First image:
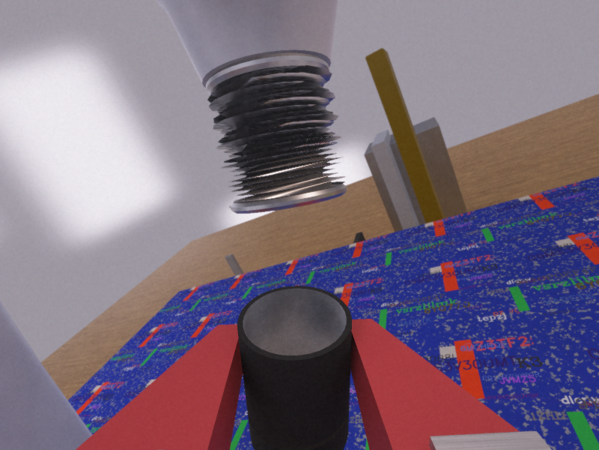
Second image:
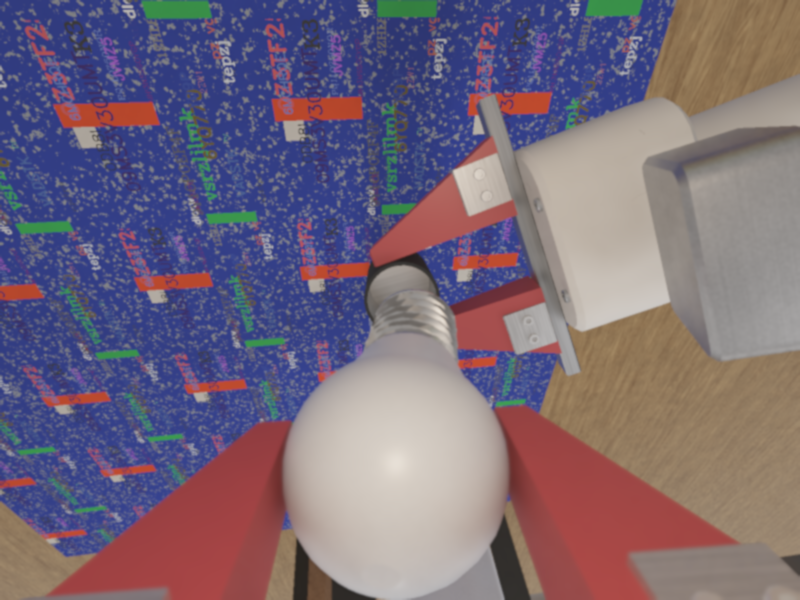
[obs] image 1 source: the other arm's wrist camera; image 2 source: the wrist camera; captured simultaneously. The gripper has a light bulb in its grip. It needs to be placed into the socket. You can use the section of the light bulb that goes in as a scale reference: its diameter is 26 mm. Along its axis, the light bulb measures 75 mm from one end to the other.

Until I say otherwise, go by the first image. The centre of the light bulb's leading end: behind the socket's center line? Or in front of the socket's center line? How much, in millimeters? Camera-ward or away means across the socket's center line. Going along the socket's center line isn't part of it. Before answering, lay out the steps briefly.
The first image: leading end at (289, 202), socket at (294, 316)
The second image: leading end at (415, 324), socket at (402, 299)
Let g be the gap along the axis, d the offset away from the first image's camera, and s the offset to the right in the first image
s ≈ 0.0 mm
In the first image it looks 23.6 mm out along the axis: 0.79 g + 0.61 d = 23.6
In the second image it looks 2.6 mm across the axis (right is positive): -0.98 d - 0.21 s = 2.6
Solving: g = 31.9 mm, d = -2.7 mm
Final answer: 2.7 mm in front

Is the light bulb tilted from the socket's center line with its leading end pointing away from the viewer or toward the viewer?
toward

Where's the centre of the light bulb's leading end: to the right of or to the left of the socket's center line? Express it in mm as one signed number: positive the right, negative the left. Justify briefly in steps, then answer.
Leading end at (289, 202), socket at (294, 316)
Gap along the axis ≈ 31.8 mm
Pushed straight in, it lands at (294, 323)
Its miss has a component of 0.1 px to the right
Scale that way ≈ 3.94 px/mm
Offset = 0.1 / 3.94 = 0.0 mm
Final answer: 0.0

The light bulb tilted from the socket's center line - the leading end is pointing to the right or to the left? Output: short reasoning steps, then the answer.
Leading end at (289, 202)
30 mm back along its center line: (263, 55)
If it were straight, that would be at (282, 45)
The difference has a component of 20.5 px to the left
At about 5.21 px/mm, that's 20.5 / 5.21 = 3.9 mm
Its rear end leans asin(3.9 / 30) = 7° that way, so its leading end points to the right
Final answer: right
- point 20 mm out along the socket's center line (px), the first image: (291, 246)
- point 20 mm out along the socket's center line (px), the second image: (405, 315)
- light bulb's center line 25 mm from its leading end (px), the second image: (408, 373)
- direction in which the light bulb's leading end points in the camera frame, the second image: [0.10, -0.44, 0.89]
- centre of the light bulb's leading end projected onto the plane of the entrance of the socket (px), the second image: (408, 297)
